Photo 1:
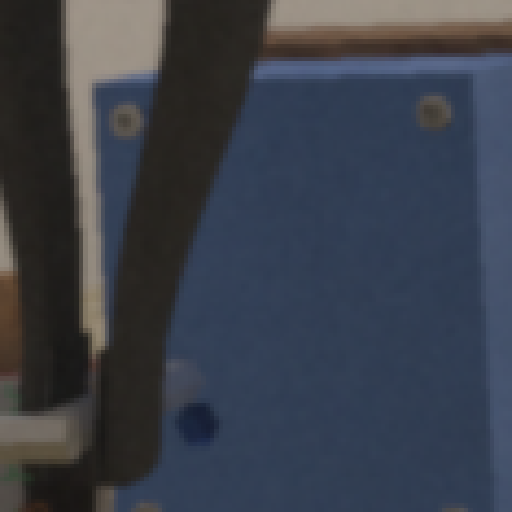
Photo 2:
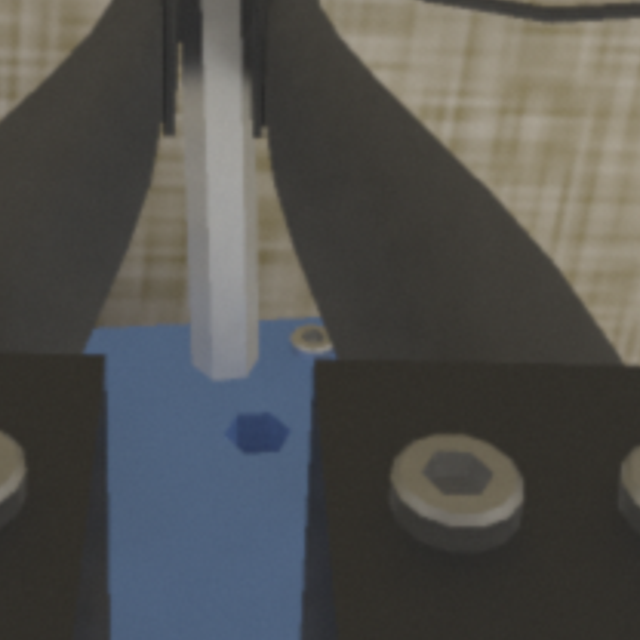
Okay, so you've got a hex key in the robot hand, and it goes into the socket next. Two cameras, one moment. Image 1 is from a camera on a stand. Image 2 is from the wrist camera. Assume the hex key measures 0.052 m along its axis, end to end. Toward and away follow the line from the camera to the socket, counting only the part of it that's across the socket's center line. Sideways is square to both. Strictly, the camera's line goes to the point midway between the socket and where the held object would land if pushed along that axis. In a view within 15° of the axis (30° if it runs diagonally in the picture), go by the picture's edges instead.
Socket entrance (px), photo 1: (197, 423)
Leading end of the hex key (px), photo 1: (184, 379)
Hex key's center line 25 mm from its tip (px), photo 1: (119, 408)
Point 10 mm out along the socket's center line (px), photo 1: (170, 435)
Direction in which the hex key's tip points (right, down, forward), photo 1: [0.34, -0.01, 0.94]
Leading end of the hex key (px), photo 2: (225, 363)
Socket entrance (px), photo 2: (257, 432)
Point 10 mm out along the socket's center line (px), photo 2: (260, 350)
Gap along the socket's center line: 15.1 mm
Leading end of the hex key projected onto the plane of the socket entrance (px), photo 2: (222, 493)
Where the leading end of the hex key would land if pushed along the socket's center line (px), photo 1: (224, 364)

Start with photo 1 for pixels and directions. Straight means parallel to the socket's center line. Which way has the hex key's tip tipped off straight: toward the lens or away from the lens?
Away from the lens, by 2°.

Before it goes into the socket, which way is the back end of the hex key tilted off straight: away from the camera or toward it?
The back end is tilted 2° toward the camera.

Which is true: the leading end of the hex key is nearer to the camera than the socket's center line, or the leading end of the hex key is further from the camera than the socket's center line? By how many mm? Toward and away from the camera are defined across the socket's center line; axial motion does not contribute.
Nearer, 7.1 mm

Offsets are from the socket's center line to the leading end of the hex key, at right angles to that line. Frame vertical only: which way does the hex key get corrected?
Toward the bottom

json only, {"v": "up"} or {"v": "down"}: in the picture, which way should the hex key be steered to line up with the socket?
{"v": "down"}

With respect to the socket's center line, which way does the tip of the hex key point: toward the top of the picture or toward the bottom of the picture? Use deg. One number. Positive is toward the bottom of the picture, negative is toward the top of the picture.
-1

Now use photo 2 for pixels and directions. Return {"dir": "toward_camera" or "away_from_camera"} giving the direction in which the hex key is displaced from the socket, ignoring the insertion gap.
{"dir": "toward_camera"}

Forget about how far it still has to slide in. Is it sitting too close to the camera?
Yes

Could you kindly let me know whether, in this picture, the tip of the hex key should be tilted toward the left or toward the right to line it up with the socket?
The tip should be tilted toward the left.

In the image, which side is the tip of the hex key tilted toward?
Right
